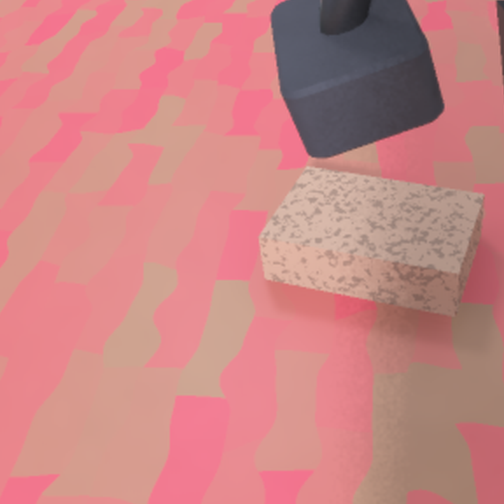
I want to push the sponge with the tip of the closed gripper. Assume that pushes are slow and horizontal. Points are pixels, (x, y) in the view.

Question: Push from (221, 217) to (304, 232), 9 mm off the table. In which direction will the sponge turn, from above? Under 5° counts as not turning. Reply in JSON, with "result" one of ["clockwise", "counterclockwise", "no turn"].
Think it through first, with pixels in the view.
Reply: In the view, it goes mostly right.
The center of mass is at (375, 236). Projected to the push's height, it's at (376, 244).
The push's line passes through the center of mass.
Pushing right, through the center of mass, slides it with almost no turn.
Answer: {"result": "no turn"}
